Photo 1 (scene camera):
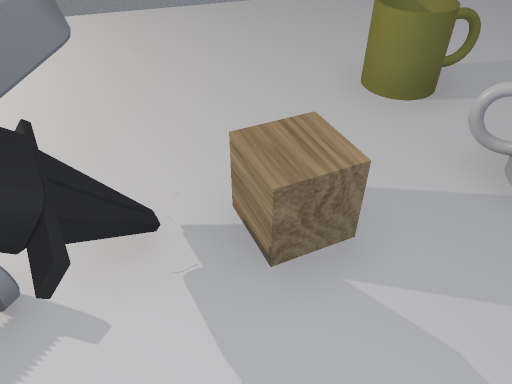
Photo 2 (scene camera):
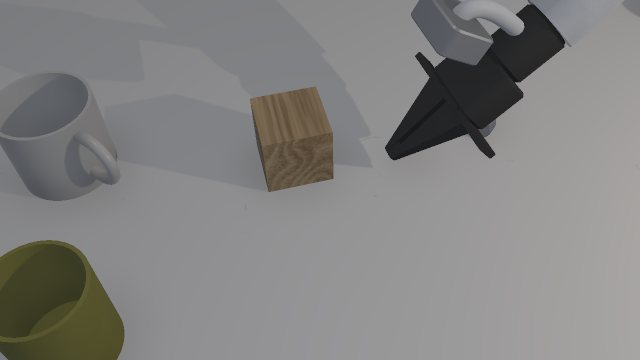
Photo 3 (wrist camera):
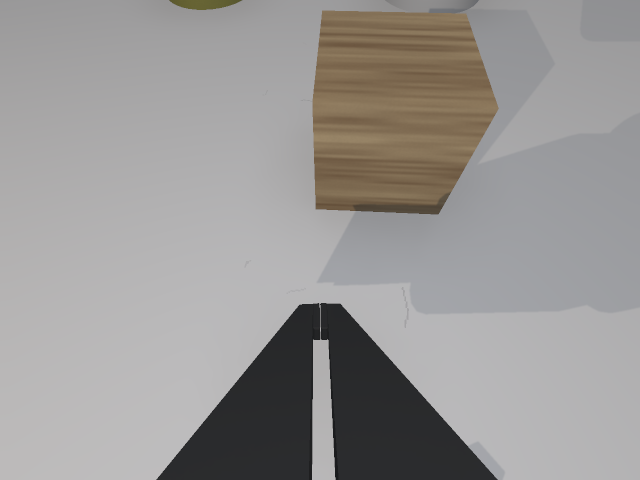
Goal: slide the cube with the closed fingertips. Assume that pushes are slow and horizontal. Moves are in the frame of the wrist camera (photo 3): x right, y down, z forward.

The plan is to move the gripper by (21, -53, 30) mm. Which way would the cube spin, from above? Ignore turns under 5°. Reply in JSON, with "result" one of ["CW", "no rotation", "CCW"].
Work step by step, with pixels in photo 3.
The push goes from (320, 308) to (365, 179).
In photo 3, it goes mostly up.
The center of mass is at (384, 119). Projected to the push's height, it's at (378, 149).
The push's line passes through the center of mass.
Pushing up, through the center of mass, slides it with almost no turn.
Answer: {"result": "no rotation"}
